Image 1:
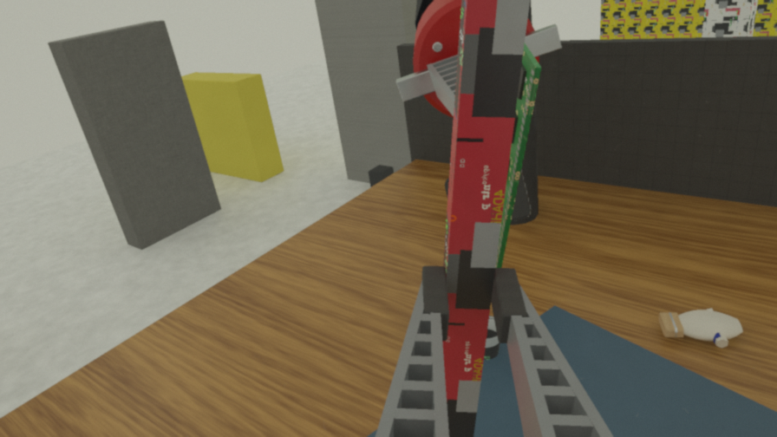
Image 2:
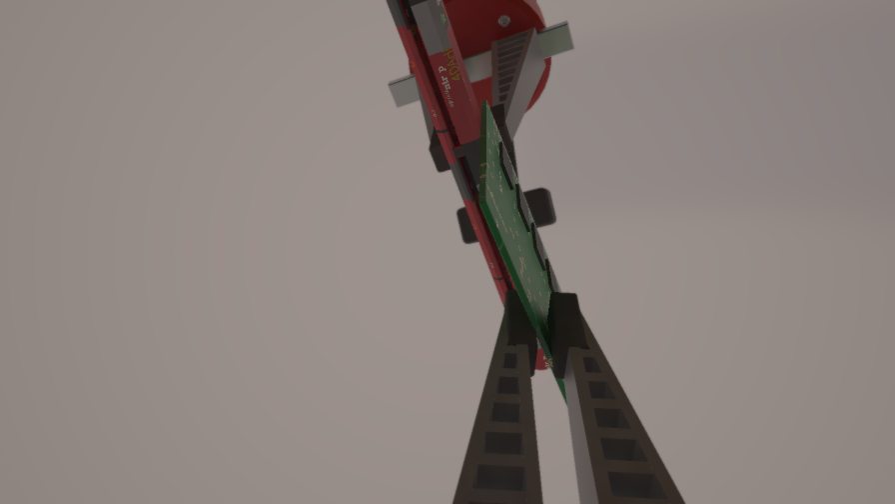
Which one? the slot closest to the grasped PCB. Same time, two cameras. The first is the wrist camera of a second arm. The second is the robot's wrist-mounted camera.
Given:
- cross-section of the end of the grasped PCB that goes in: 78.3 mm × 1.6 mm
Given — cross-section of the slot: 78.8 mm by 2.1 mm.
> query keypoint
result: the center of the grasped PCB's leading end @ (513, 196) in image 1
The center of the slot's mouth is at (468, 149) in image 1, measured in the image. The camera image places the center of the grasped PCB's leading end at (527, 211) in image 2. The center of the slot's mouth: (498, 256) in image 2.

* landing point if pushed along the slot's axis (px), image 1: (517, 207)
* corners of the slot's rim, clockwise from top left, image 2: (459, 161), (465, 159), (531, 337), (525, 338)
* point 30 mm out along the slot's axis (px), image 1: (461, 112)
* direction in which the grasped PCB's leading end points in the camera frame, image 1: [-0.06, 0.50, -0.86]

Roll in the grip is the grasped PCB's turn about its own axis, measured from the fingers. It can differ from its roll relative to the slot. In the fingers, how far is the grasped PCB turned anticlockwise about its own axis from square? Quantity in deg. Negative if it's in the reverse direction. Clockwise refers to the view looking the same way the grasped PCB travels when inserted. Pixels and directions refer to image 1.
+24
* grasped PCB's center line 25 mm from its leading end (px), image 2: (532, 252)
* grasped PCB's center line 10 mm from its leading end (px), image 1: (509, 181)

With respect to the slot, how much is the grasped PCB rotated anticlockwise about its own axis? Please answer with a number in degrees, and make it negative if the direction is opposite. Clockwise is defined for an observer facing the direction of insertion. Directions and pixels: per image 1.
+3
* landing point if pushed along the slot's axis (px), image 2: (526, 200)

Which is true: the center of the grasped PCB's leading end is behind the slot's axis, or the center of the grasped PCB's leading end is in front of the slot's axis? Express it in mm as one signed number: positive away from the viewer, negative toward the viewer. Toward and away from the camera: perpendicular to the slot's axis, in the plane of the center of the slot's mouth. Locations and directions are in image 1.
+22.1

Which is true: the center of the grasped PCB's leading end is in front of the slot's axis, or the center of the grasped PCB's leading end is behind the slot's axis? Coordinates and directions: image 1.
behind

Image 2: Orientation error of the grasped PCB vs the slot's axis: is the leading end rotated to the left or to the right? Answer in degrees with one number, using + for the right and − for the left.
-1
